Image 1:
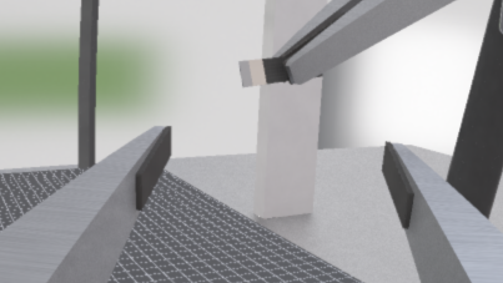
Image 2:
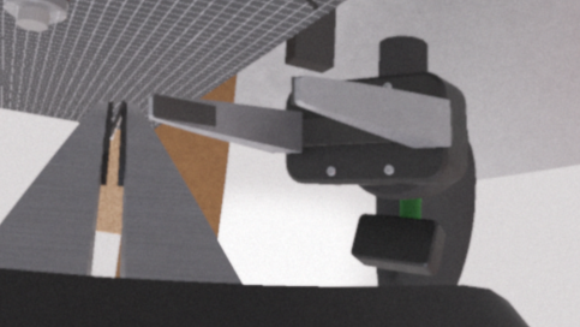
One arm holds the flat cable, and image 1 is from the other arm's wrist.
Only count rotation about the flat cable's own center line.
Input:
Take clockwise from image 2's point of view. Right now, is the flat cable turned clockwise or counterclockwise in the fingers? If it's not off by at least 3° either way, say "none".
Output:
clockwise
